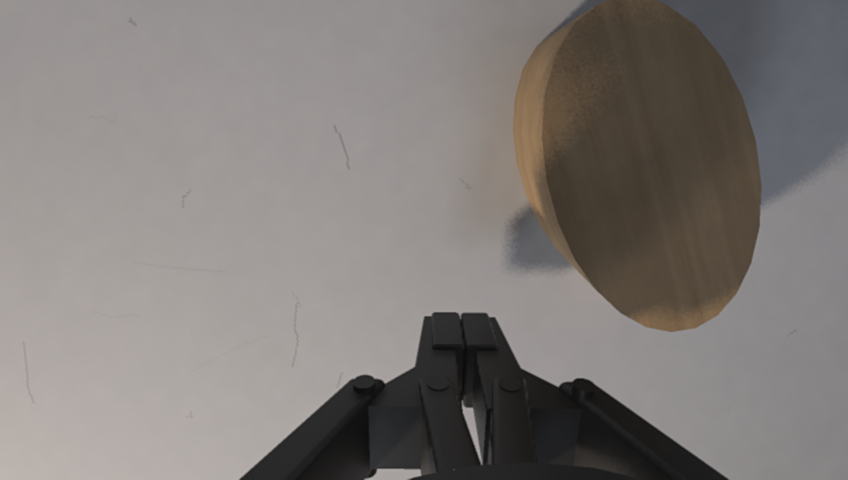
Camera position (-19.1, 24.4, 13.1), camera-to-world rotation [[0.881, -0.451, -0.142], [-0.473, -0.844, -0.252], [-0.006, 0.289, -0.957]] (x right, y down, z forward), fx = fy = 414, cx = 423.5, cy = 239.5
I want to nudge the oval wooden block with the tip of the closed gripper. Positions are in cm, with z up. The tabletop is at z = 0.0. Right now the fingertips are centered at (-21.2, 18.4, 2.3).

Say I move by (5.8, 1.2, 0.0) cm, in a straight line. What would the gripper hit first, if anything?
The oval wooden block

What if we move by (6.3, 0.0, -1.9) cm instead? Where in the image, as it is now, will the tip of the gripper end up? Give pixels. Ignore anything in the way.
(632, 226)

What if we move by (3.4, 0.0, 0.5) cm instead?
(573, 297)

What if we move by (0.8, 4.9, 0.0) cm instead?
(401, 178)

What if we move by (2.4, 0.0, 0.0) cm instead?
(533, 305)

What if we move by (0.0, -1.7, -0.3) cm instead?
(483, 378)

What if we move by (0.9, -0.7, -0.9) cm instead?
(493, 331)
